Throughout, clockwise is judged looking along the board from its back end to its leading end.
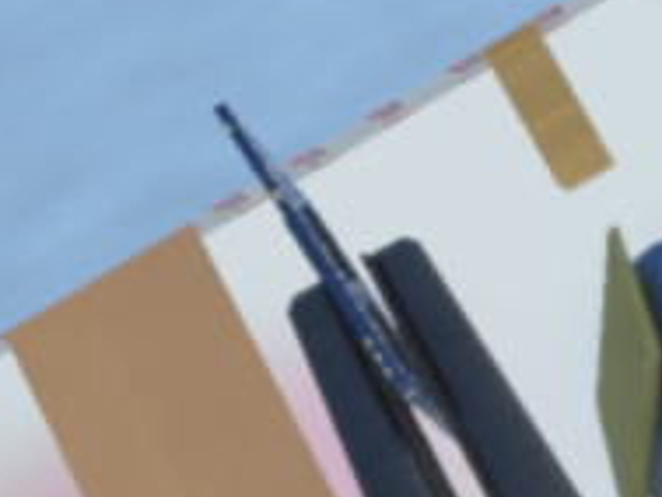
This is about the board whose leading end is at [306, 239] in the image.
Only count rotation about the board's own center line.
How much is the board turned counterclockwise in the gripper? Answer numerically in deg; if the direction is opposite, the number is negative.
-6
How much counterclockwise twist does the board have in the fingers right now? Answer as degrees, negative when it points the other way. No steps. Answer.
-6
